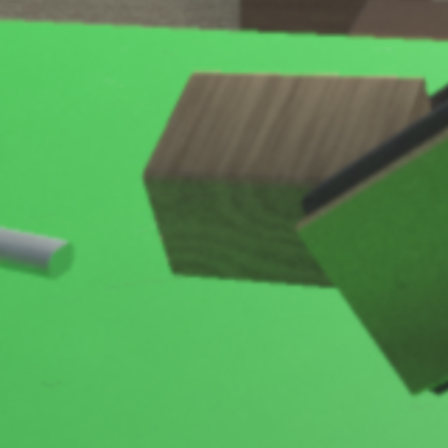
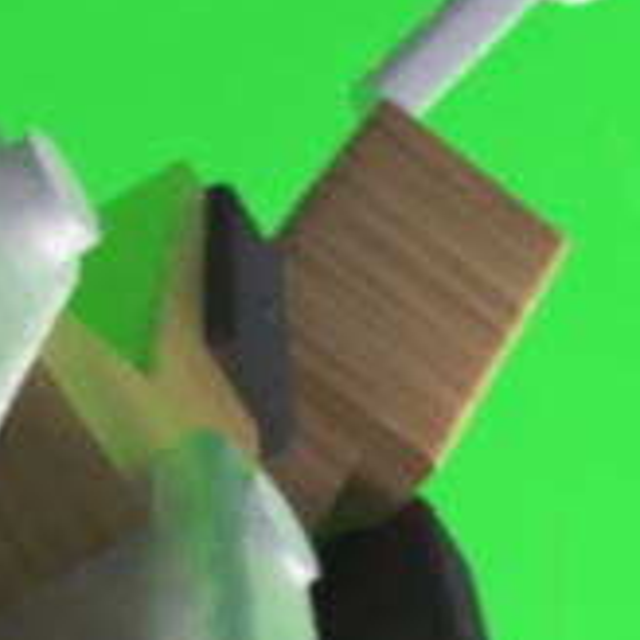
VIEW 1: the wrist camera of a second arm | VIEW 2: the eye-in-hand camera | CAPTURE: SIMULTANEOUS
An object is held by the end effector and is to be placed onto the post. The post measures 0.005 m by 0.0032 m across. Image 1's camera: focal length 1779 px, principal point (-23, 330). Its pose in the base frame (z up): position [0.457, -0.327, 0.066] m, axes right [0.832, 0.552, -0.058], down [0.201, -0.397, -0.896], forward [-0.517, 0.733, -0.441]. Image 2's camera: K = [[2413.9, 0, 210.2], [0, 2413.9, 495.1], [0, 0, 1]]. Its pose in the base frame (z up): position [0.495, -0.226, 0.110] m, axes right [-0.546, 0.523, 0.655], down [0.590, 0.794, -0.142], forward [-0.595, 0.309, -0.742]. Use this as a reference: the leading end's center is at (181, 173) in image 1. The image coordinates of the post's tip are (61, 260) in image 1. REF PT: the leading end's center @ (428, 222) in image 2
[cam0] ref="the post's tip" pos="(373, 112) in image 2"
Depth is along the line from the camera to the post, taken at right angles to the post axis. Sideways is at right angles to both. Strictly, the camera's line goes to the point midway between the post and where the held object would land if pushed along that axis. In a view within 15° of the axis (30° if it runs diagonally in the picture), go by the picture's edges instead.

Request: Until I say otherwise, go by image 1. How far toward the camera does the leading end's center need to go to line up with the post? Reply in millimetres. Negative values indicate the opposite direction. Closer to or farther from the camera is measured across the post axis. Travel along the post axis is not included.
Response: 0.6
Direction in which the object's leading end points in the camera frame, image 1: [-0.88, -0.09, 0.47]
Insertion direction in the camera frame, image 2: [0.55, -0.59, 0.59]
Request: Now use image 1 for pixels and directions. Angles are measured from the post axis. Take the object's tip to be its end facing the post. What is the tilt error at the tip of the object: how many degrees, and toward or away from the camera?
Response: 3° toward the camera
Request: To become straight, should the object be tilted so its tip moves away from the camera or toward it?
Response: It should be tilted so its tip moves away from the camera.
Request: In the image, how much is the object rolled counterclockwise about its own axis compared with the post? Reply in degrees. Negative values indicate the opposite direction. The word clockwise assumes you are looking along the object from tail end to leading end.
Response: 22
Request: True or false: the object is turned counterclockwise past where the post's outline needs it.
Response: True
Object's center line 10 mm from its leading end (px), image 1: (279, 178)
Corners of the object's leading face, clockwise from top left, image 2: (386, 90), (576, 239), (468, 346), (290, 207)
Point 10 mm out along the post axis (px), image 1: (149, 279)
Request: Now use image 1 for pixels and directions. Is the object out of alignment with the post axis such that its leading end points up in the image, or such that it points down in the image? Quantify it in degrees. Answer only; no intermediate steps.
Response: Down, 6 deg
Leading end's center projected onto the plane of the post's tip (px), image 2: (506, 140)
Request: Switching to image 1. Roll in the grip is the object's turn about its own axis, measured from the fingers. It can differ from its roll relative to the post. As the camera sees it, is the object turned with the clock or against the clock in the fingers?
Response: against
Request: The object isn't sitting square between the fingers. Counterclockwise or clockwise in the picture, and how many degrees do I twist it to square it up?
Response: Clockwise, 23°
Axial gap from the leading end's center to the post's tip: 10.9 mm
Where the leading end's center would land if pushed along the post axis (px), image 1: (84, 156)
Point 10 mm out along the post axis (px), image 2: (300, 184)
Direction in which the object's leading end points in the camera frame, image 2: [0.44, -0.66, 0.61]
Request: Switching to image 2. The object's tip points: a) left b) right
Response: a
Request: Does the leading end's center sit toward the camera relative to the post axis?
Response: Yes
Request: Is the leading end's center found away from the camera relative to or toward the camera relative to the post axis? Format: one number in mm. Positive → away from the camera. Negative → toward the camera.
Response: -7.1
